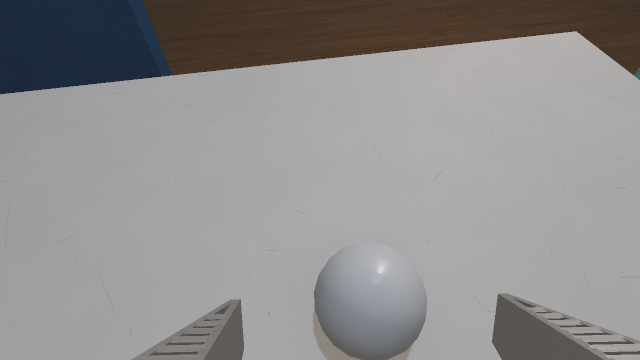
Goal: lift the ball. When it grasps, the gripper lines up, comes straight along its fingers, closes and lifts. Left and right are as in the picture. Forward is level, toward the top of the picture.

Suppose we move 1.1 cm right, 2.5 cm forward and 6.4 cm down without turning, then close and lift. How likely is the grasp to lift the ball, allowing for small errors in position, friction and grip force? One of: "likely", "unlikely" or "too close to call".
likely
